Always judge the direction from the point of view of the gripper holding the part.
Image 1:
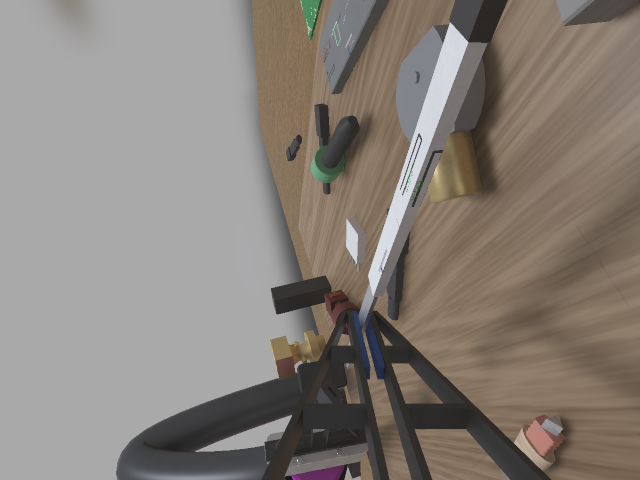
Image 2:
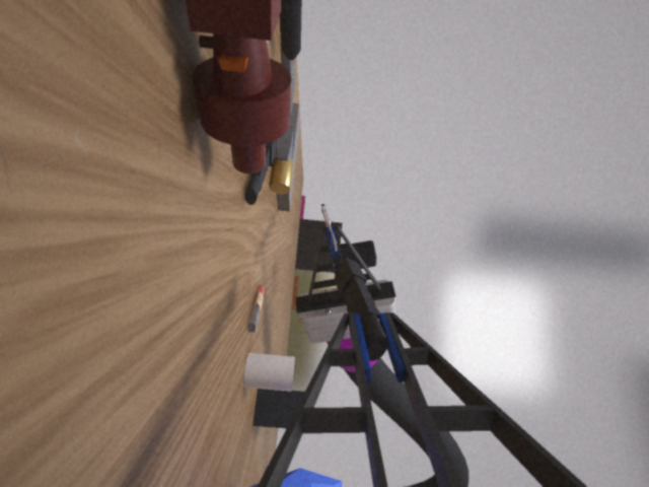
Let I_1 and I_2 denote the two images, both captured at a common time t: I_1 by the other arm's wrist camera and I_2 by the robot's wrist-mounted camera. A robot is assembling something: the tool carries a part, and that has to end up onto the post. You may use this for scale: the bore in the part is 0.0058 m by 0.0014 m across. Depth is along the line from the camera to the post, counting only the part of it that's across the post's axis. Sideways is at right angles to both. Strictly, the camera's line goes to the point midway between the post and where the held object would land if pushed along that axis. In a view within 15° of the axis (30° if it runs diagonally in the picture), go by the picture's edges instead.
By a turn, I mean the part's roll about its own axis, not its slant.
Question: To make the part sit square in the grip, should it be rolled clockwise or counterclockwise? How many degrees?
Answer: Counterclockwise, 29°
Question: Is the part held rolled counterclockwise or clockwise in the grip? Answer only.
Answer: Clockwise
